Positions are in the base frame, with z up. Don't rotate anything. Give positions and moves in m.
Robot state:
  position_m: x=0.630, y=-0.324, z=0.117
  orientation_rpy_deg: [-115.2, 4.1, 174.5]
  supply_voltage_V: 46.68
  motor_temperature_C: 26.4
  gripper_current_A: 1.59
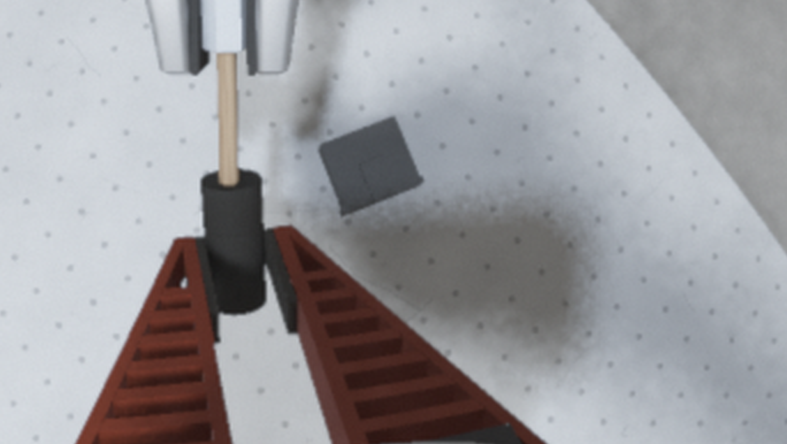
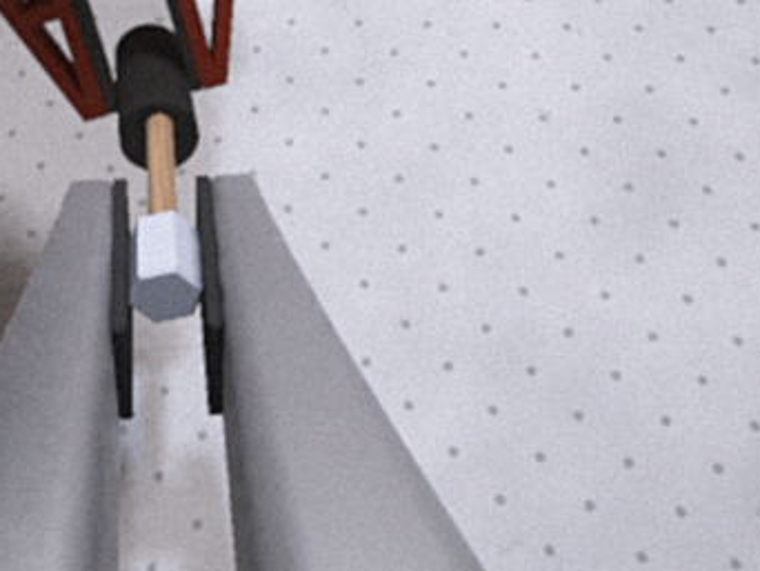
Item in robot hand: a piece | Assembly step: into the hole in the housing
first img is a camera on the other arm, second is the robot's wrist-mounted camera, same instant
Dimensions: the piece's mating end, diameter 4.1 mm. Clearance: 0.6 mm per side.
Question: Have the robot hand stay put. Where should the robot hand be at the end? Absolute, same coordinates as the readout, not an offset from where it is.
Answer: x=0.630, y=-0.324, z=0.117
